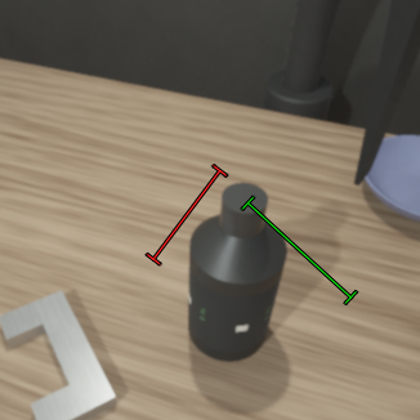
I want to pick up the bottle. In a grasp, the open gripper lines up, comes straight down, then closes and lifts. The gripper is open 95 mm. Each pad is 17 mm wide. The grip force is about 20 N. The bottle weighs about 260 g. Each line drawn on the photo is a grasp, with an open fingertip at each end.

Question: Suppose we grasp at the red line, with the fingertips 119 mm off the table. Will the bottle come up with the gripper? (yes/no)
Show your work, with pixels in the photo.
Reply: Open fingertips: (153, 259) and (219, 170)
Way in: clear.
Between the pads: nothing. They close 12 mm to the side of it.
Answer: no
